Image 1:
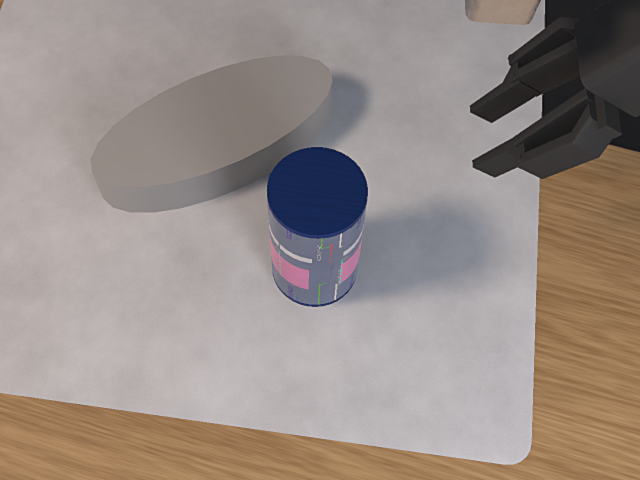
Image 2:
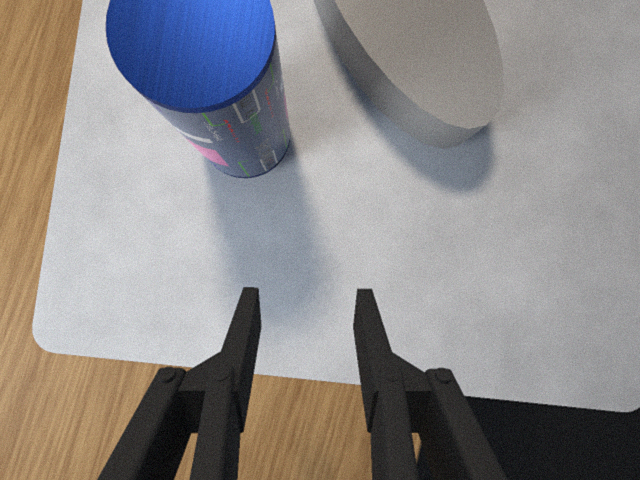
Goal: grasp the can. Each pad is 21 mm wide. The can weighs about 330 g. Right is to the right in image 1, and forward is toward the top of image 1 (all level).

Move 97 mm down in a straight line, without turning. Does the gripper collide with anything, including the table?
No
